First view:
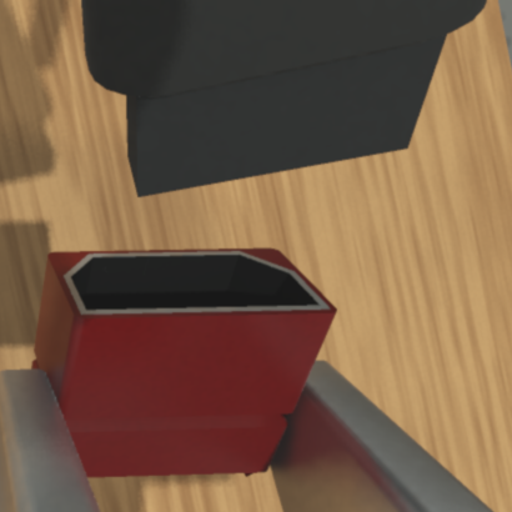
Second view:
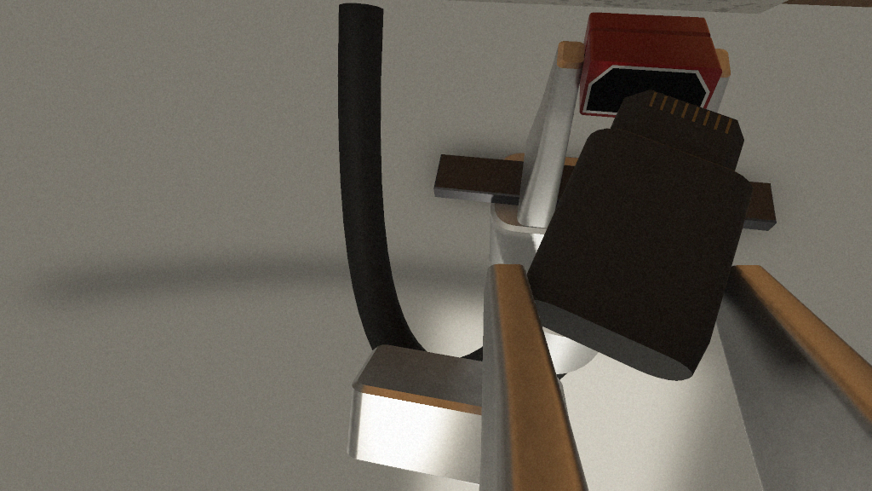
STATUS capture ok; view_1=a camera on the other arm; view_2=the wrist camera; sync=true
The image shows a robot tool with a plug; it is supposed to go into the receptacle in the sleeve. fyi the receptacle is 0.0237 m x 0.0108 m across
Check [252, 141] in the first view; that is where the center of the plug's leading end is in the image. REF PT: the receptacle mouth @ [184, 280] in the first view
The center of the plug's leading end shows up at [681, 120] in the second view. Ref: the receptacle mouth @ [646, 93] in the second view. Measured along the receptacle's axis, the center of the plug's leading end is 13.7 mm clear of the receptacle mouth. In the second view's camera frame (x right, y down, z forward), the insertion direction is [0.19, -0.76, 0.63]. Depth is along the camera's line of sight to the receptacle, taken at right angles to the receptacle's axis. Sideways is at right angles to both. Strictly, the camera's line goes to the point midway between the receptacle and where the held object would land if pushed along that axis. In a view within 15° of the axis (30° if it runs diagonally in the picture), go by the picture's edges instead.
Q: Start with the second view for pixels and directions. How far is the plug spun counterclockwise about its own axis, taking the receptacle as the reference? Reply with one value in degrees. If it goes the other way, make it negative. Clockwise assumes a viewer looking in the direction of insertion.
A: -6.5
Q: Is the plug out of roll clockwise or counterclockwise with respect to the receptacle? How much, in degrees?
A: 6.5 deg clockwise
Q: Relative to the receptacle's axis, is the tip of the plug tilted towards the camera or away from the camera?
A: towards
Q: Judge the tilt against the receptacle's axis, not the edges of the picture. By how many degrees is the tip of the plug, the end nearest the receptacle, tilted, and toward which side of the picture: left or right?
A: 21.5° to the right
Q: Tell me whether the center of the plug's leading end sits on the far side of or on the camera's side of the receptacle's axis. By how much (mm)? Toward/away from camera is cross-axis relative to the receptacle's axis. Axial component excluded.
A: 1.0 mm to the camera's side
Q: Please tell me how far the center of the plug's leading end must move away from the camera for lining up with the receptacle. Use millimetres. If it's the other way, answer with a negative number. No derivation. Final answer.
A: +1.0
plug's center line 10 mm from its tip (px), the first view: [265, 48]
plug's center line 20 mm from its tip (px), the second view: [650, 203]
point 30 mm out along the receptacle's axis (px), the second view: [659, 187]
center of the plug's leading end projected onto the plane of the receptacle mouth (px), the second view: [673, 81]
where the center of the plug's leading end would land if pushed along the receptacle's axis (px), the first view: [214, 265]
